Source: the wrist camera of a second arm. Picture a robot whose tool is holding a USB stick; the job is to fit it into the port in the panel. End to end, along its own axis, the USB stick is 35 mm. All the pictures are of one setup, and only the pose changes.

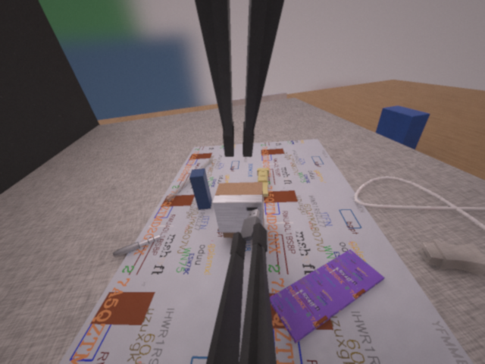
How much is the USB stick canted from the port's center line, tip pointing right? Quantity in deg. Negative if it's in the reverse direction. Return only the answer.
7
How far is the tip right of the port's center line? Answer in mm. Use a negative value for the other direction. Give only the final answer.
3
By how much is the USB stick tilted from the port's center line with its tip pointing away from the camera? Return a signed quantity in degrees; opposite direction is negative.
-9
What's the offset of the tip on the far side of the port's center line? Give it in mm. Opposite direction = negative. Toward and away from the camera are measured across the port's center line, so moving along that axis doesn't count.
-1
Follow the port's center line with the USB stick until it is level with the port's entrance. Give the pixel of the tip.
[254, 208]

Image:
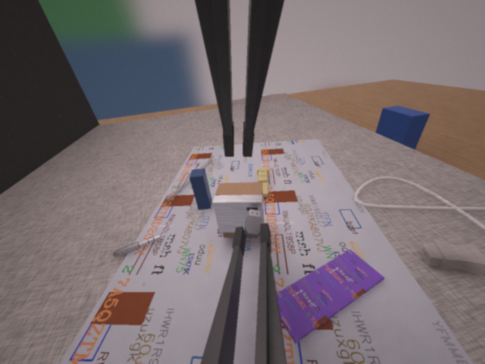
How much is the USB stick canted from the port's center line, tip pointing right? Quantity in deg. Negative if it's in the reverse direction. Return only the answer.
1
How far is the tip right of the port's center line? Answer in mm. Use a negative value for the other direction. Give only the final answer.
3
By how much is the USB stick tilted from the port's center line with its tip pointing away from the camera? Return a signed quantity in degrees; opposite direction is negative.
0
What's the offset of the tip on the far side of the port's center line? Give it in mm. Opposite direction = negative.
-2
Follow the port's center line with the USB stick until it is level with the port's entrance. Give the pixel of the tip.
[254, 207]

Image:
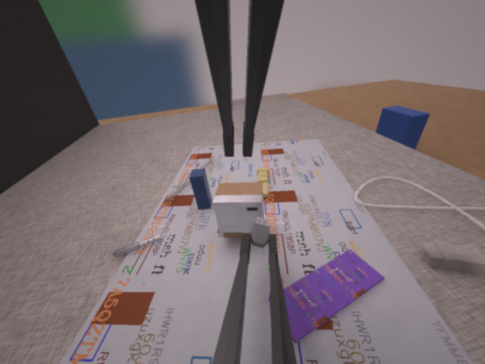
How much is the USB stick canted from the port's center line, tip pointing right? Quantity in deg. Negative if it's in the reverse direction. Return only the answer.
5
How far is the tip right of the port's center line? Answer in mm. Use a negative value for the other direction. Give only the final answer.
12
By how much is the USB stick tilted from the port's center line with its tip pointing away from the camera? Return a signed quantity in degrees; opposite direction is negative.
0
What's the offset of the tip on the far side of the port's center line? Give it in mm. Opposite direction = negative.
4
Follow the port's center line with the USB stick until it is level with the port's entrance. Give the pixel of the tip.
[262, 212]

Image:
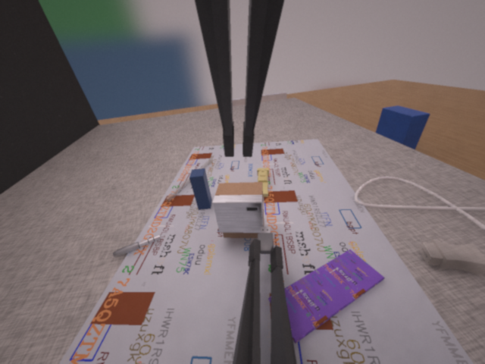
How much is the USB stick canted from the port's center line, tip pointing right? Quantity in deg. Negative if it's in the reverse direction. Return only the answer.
0
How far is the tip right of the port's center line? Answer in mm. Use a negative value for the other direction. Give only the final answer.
16
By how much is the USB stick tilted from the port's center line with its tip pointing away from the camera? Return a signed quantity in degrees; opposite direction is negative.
0
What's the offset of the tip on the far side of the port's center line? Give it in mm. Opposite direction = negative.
28
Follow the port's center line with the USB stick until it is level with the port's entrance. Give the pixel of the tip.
[265, 227]

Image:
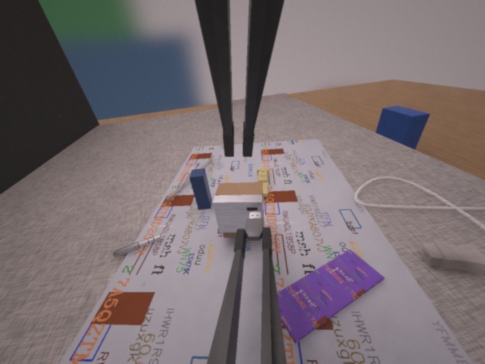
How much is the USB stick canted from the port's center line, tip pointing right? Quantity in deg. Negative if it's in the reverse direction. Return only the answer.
0
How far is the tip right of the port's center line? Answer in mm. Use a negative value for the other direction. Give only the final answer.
4
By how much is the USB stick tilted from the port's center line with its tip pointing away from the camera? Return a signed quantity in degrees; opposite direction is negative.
0
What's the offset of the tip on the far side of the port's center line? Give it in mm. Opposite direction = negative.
-2
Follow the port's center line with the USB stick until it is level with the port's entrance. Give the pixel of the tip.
[255, 207]

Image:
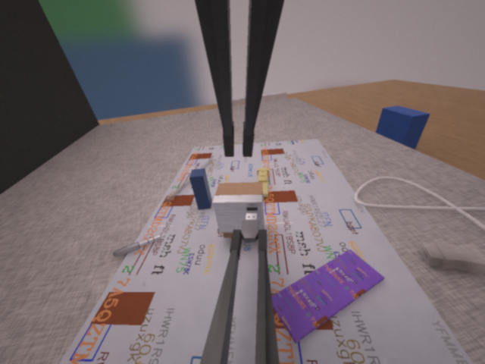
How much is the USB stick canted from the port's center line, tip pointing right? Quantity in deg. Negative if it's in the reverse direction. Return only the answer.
0
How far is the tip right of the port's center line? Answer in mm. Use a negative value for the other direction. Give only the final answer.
0
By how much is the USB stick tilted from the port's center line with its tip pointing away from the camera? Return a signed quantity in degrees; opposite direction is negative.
0
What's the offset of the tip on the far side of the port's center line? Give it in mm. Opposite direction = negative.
0
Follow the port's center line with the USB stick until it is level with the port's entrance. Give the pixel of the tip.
[252, 208]

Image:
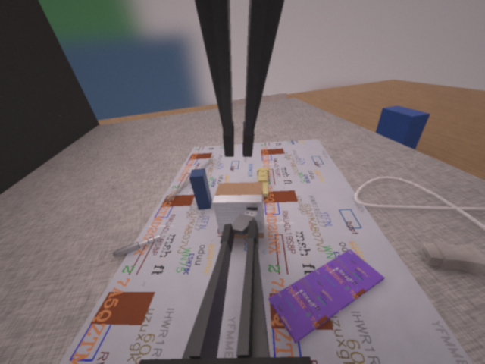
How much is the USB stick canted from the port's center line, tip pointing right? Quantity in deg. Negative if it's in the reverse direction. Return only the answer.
20
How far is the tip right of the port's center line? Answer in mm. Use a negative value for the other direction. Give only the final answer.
0
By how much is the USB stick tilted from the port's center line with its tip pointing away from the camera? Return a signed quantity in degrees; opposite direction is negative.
3
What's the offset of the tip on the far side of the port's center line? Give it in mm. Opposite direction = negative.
0
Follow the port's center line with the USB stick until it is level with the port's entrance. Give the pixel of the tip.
[252, 208]

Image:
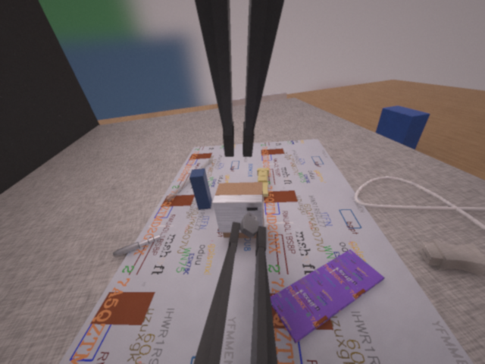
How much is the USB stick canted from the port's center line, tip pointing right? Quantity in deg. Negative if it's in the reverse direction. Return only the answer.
5
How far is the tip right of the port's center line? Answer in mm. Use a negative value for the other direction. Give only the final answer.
0
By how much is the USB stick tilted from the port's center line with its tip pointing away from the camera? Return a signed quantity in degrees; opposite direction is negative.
15
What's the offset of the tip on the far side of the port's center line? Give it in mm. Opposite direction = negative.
2
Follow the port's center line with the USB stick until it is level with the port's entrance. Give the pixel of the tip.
[252, 210]
